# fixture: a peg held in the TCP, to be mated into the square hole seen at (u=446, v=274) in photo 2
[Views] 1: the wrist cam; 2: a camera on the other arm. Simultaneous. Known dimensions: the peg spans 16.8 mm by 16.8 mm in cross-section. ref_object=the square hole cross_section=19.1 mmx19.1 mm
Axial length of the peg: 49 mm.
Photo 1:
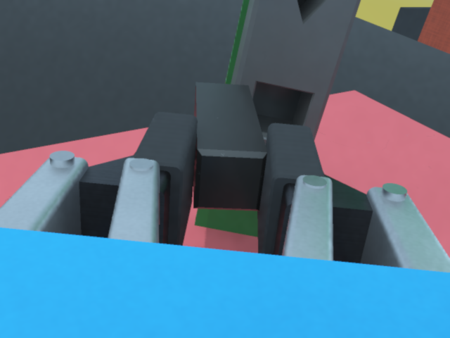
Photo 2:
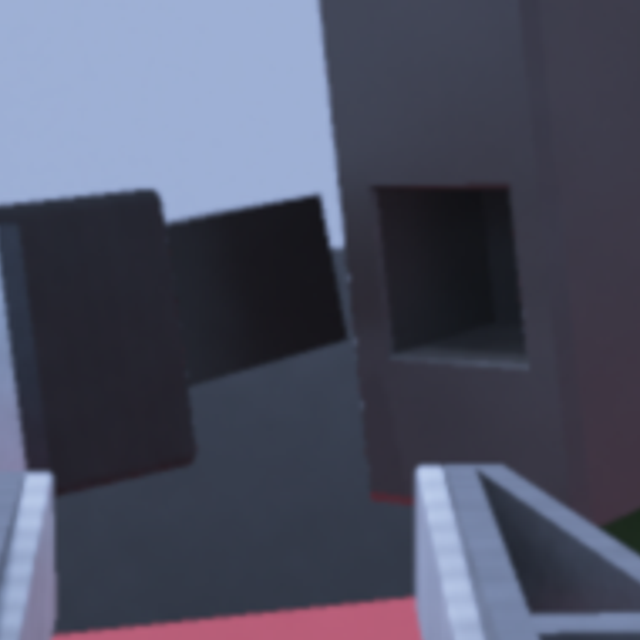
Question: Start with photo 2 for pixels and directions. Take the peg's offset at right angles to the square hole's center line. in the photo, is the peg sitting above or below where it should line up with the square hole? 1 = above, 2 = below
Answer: 1
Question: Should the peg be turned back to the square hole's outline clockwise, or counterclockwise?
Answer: clockwise
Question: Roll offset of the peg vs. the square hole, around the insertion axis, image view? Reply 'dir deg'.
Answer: ccw 7
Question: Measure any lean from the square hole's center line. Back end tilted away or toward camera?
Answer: toward
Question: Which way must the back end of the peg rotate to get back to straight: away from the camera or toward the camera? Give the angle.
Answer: Away from the camera, 5°
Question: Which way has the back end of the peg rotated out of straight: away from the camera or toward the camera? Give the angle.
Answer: Toward the camera, 5°
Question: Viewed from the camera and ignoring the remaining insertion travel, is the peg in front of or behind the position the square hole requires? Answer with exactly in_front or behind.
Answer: behind
